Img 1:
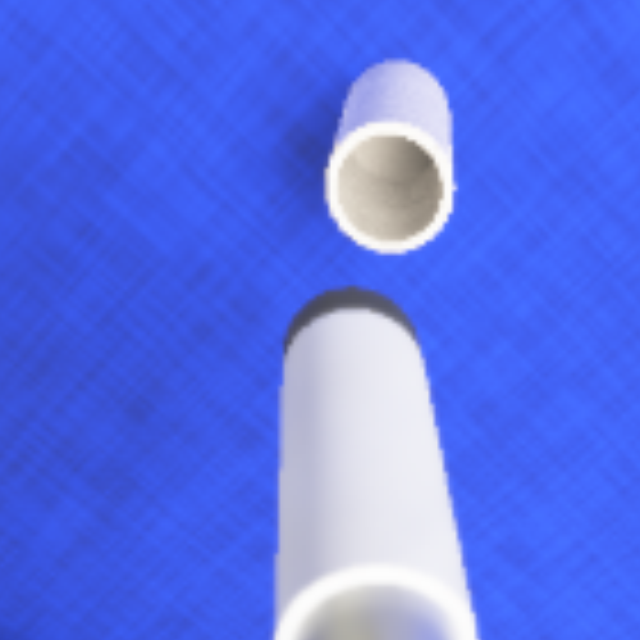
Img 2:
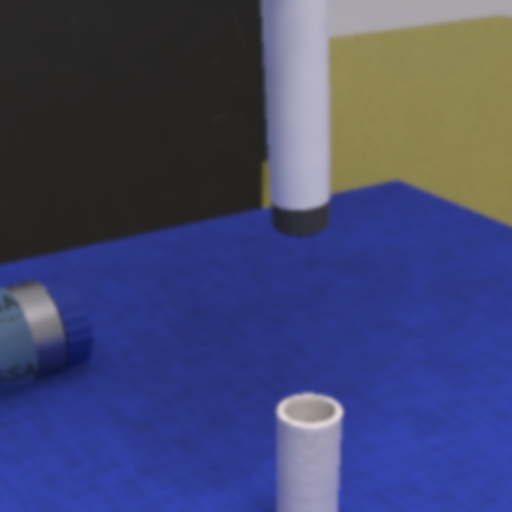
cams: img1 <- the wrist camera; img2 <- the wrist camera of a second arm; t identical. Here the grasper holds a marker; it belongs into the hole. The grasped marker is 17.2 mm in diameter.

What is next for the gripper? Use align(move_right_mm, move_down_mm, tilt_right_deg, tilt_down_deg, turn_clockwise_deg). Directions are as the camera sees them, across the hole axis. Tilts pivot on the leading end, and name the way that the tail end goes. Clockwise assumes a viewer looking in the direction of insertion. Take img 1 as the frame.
align(3.4, -4.6, -5, -2, 0)
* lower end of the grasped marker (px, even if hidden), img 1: (351, 349)
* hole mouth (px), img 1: (389, 189)
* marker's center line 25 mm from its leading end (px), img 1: (358, 437)
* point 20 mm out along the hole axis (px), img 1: (386, 223)
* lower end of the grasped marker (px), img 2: (300, 225)
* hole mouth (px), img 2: (309, 409)
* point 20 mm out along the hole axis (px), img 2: (311, 354)
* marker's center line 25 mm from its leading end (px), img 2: (298, 142)
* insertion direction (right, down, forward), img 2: [0.01, 0.83, 0.56]
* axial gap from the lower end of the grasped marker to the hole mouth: 60.5 mm
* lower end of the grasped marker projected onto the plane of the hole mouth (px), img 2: (297, 403)
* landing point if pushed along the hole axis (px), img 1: (370, 217)
